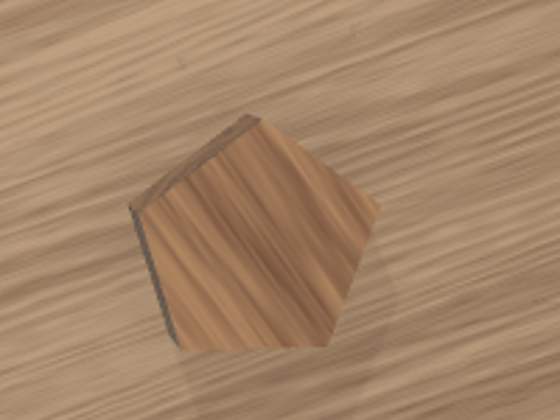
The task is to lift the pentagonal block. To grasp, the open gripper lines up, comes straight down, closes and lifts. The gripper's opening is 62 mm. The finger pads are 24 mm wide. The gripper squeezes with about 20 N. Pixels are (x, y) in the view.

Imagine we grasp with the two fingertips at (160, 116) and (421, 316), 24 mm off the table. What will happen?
The fingers miss it, and close on air.
